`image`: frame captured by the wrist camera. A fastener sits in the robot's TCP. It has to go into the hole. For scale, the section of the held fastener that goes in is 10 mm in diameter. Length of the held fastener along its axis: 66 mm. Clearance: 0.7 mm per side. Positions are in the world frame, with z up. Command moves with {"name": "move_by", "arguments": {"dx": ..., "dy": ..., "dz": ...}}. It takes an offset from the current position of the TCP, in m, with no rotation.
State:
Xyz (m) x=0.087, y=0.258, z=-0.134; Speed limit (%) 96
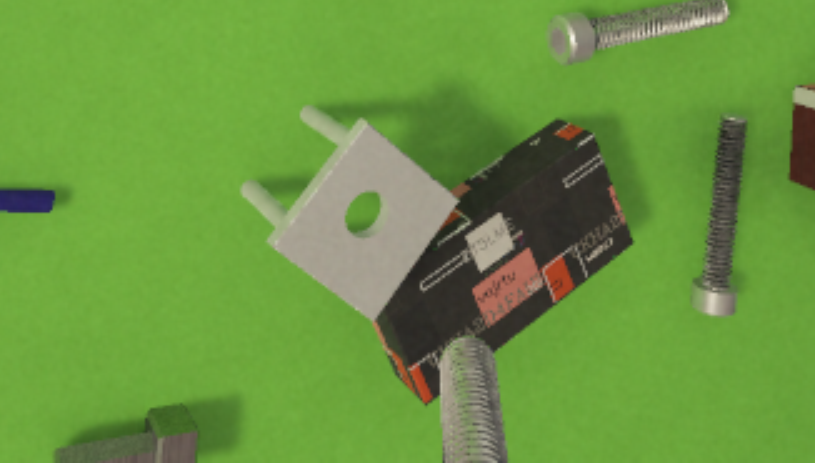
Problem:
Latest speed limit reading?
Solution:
96%

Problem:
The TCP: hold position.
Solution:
{"name": "move_by", "arguments": {"dx": 0.000, "dy": 0.000, "dz": 0.000}}

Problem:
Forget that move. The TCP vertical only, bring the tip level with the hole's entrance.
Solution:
{"name": "move_by", "arguments": {"dx": 0.000, "dy": 0.000, "dz": -0.075}}
